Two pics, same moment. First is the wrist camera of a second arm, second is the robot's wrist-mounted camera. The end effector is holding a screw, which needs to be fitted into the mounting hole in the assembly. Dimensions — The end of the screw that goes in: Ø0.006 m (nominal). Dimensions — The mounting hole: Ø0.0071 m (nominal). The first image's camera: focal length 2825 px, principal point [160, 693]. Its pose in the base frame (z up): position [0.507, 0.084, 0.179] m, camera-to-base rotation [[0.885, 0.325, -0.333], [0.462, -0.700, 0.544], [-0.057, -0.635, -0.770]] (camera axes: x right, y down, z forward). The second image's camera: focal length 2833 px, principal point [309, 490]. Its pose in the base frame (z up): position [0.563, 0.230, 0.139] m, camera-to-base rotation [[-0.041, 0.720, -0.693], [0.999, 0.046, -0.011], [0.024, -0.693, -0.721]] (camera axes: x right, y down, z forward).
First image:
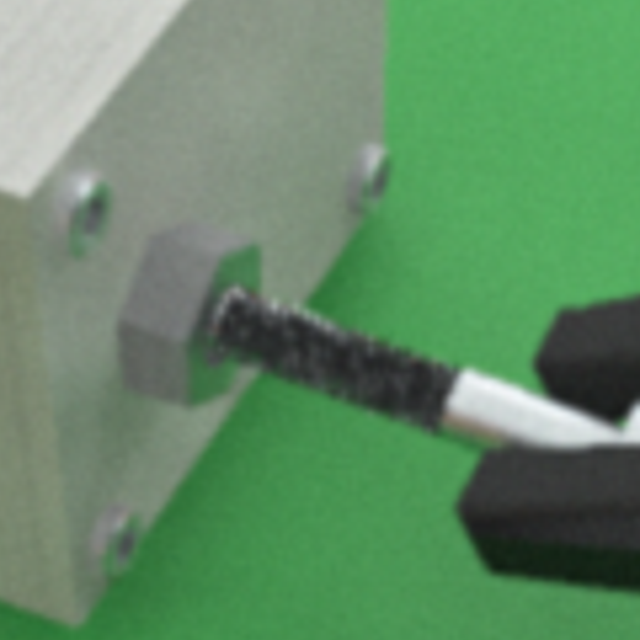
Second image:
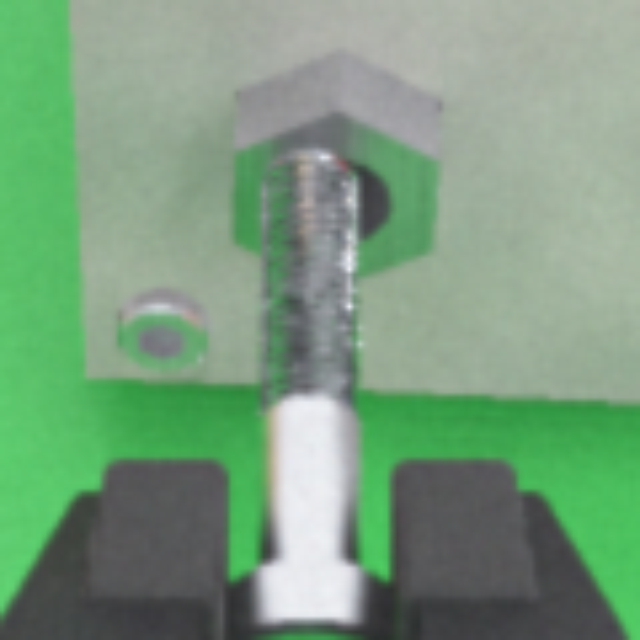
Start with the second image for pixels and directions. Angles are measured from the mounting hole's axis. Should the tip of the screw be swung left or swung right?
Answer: It should be swung right.
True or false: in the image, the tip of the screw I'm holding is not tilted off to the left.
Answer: False
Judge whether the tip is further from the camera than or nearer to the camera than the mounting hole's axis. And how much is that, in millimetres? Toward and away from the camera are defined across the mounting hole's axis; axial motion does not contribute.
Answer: Nearer, 2 mm
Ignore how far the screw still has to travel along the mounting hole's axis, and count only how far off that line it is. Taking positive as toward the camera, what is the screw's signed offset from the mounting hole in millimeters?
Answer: +2 mm
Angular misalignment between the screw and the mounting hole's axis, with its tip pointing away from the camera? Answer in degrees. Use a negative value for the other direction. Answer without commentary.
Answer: -6
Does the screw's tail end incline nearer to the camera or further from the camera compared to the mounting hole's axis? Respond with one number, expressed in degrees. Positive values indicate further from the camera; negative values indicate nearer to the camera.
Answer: 6
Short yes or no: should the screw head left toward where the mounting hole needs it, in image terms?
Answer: No
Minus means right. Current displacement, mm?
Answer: 2 mm
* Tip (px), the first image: [223, 319]
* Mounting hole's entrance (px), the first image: [225, 325]
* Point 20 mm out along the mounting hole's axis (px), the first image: [457, 398]
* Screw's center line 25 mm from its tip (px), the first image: [521, 429]
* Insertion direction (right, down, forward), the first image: [-0.88, -0.33, 0.33]
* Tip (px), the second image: [309, 181]
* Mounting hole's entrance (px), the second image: [335, 203]
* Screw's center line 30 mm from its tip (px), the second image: [309, 576]
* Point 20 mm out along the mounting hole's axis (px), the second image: [323, 428]
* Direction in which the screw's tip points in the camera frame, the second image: [0.00, -0.79, 0.61]
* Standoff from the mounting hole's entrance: 1 mm
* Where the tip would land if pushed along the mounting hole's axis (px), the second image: [309, 173]
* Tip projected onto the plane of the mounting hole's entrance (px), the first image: [215, 317]
